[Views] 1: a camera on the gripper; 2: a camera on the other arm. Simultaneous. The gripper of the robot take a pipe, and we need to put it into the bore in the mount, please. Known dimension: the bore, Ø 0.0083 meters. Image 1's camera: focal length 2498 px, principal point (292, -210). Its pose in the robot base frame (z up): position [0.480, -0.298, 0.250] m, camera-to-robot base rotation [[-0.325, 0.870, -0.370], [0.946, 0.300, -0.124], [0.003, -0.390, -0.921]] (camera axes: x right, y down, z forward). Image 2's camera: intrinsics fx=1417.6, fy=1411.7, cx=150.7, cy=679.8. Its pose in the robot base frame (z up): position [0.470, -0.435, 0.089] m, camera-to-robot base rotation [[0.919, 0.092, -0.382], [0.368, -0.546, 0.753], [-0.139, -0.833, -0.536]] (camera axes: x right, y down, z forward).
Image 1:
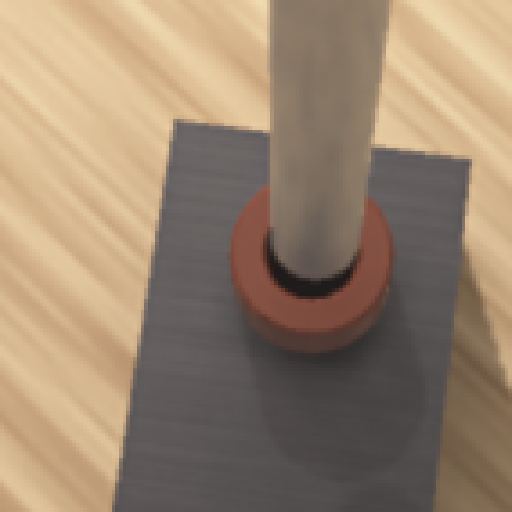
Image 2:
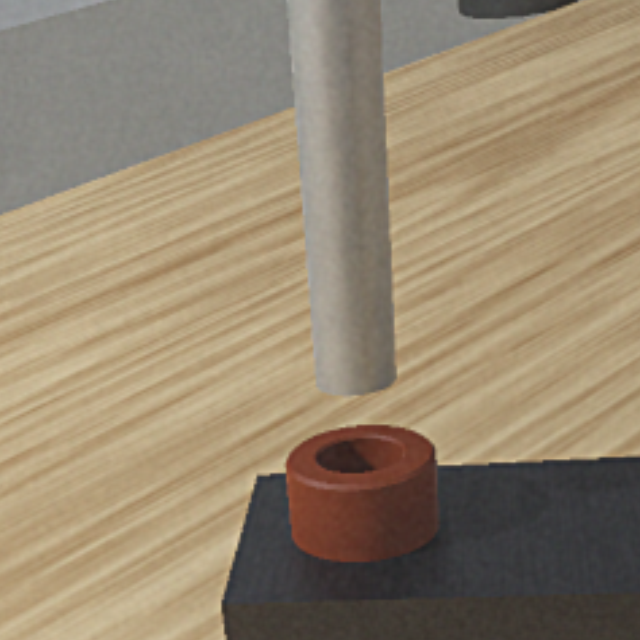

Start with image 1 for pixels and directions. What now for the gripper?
It's lined up and straight, so push it straight in.
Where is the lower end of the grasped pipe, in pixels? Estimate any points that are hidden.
(315, 234)
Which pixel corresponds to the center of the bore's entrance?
(312, 252)
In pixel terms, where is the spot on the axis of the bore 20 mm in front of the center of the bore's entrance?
(314, 198)
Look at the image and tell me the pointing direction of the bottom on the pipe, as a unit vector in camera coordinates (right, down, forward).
[-0.01, 0.38, 0.92]
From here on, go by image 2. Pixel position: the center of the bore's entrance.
(359, 453)
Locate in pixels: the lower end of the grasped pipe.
(356, 380)
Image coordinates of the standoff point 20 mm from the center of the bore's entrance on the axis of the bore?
(346, 248)
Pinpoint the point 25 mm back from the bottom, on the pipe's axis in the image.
(339, 102)
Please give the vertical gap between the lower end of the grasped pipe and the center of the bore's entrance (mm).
7.4 mm
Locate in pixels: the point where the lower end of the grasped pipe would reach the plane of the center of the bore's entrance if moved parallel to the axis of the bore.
(360, 452)
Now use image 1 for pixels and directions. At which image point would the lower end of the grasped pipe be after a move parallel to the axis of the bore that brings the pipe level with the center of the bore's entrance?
(314, 253)
